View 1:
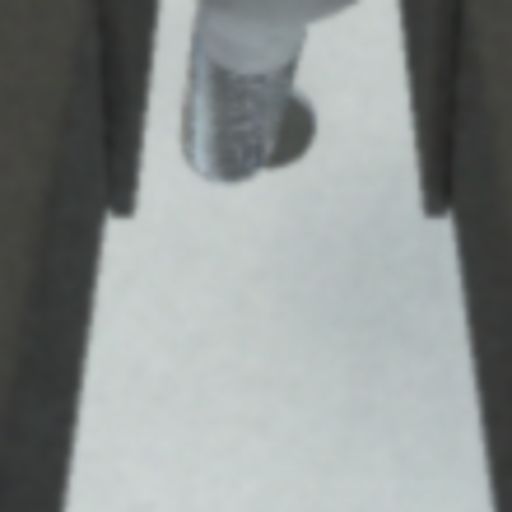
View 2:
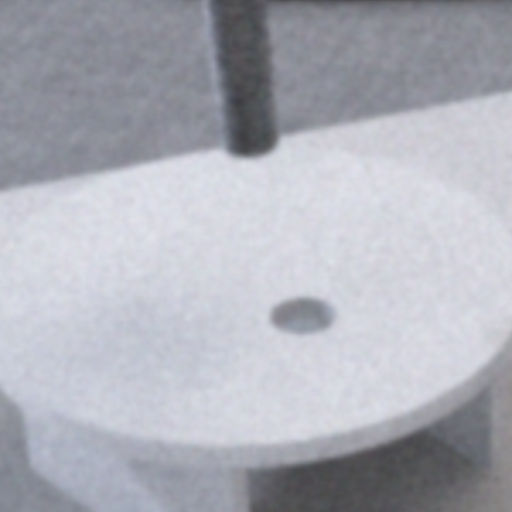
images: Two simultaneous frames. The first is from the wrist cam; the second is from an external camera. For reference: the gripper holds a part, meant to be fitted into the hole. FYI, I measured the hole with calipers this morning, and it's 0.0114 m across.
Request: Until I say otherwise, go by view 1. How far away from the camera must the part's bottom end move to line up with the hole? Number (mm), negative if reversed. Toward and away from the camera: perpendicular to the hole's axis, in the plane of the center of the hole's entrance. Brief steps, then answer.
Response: View 1: tip at x=226, y=140, hole at x=270, y=123
View 2: tip at x=249, y=143, hole at x=303, y=315
Let g be the gap along the axis, d the offset away from view 1's camera, and s the offset to the right in view 1
s ≈ -5.0 mm
In view 1 it looks -1.7 mm out along the axis: 0.29 g + 0.96 d + 0.04 s = -1.7
In view 2 it looks 28.3 mm out along the axis: 0.84 g - 0.24 d - 0.49 s = 28.3
Solving: g = 27.9 mm, d = -10.0 mm
So: 10.0
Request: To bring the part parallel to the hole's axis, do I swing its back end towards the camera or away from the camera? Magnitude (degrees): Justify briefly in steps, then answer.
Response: If it were straight, the part would be seen about 17° from end-on
It's seen about 18° from end-on
Its back end leans 18 - 17 = 1° away from the camera, so its tip points towards the camera
So: Towards, 1 degree
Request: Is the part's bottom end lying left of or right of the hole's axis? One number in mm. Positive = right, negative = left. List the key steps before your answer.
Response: Tip at x=226, y=140, hole at x=270, y=123
Gap along the axis ≈ 27.9 mm
Pushed straight in, it lands at x=233, y=207
Its miss has a component of 41.8 px left
Scale that way ≈ 8.32 px/mm
Offset = 41.8 / 8.32 = 5.0 mm
So: -5.0
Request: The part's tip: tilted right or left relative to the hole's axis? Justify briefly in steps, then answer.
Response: Tip at x=226, y=140
30 mm back along its center line: x=248, y=35
If it were straight, that would be at x=216, y=42
The difference has a component of 31.7 px right
At about 11.38 px/mm, that's 31.7 / 11.38 = 2.8 mm
Its back end leans asin(2.8 / 30) = 5° that way, so its tip points left
So: Left
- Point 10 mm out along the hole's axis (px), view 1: x=269, y=97
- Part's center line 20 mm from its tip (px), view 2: x=238, y=36
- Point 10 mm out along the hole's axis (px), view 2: x=300, y=264
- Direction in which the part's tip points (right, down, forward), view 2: [0.04, 0.72, 0.69]
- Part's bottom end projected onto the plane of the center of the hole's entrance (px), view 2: x=260, y=289
